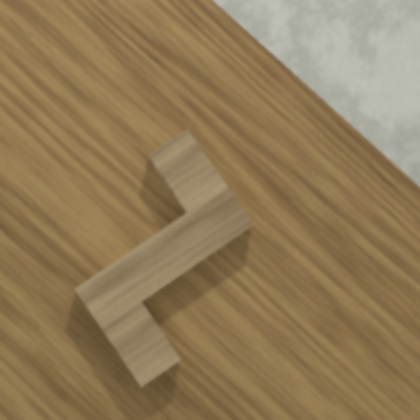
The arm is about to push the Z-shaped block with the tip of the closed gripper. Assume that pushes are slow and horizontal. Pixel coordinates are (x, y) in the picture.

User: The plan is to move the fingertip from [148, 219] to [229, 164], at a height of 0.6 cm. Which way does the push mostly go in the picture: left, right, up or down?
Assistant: right

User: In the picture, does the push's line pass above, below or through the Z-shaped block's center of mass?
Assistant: Above it

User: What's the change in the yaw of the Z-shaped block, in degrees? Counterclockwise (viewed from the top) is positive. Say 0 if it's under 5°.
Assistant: -15
